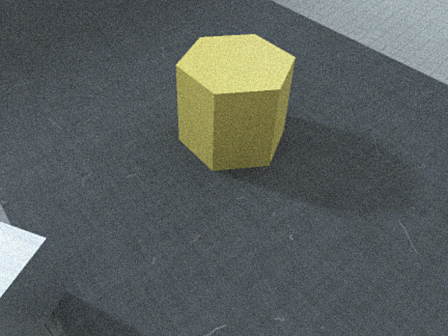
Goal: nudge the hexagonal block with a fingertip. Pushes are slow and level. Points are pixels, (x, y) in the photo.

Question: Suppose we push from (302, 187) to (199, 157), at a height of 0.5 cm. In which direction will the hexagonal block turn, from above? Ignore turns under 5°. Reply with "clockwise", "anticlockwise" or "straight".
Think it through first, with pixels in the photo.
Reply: In the photo, it goes mostly left.
The center of mass is at (234, 100). Projected to the push's height, it's at (232, 126).
The push's line passes below the center of mass.
Pushing left, below the center of mass, turns it clockwise.
Answer: clockwise
